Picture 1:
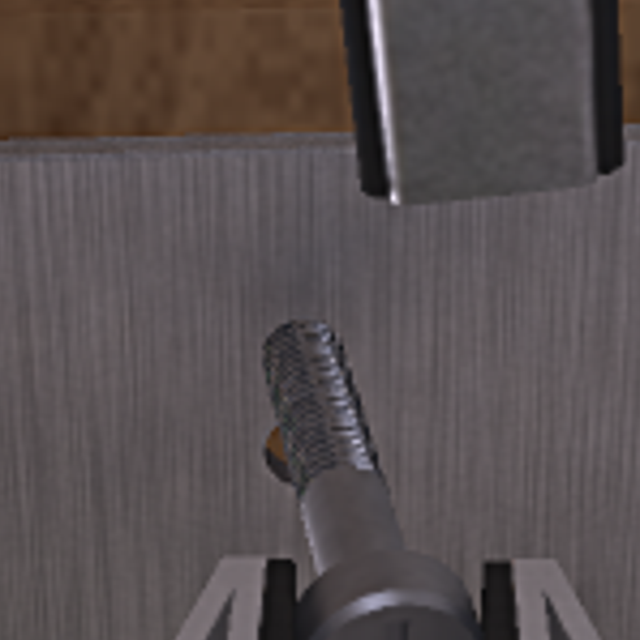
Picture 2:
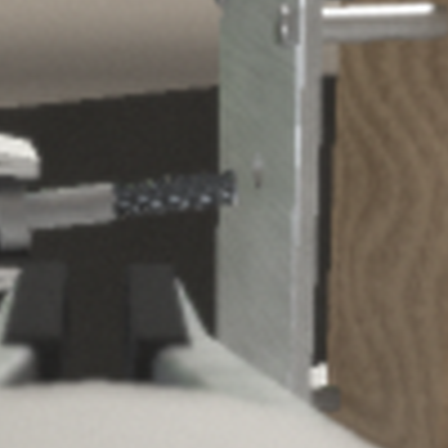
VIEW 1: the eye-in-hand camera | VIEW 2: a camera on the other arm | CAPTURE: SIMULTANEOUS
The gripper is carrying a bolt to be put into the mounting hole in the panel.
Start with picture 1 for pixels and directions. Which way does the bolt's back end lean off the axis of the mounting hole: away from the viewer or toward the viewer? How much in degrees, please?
Away, 3.9°

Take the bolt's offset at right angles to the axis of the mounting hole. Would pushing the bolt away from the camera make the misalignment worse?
No

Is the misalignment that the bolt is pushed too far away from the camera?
No

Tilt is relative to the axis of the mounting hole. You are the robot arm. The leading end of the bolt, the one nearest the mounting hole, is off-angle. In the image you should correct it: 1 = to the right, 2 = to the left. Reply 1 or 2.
1

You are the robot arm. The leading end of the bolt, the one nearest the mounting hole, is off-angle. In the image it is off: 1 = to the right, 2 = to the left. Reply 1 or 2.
2
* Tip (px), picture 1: (301, 351)
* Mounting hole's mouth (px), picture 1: (306, 451)
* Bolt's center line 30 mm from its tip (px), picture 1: (372, 596)
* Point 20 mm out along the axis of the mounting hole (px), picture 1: (322, 593)
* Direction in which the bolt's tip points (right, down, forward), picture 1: [-0.18, -0.53, 0.83]
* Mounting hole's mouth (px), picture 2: (257, 170)
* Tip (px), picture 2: (236, 186)
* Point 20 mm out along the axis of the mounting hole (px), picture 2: (137, 175)
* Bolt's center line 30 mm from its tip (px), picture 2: (46, 209)
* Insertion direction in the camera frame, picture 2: [0.99, -0.05, 0.10]
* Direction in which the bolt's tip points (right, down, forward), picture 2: [0.99, -0.12, 0.01]
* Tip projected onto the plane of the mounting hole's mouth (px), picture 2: (274, 184)
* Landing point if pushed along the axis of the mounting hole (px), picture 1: (297, 314)

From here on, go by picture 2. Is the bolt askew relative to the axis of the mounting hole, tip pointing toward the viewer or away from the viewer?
Toward
